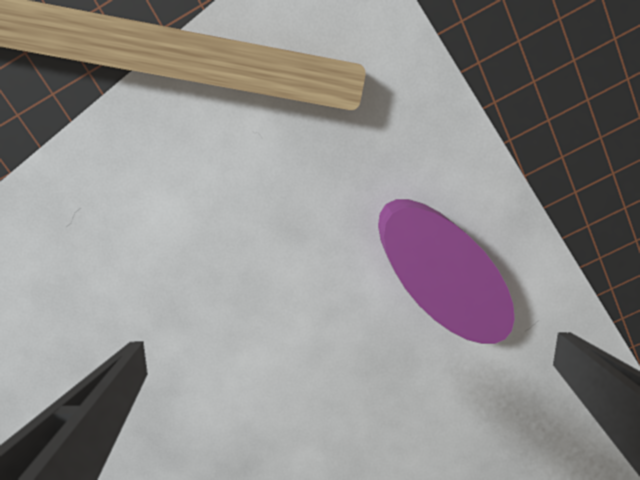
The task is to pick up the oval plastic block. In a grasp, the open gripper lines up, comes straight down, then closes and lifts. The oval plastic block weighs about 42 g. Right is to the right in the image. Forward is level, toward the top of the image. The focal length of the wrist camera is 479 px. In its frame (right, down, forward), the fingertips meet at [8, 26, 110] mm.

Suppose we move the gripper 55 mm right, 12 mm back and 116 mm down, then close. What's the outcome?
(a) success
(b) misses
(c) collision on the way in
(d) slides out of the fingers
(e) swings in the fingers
a
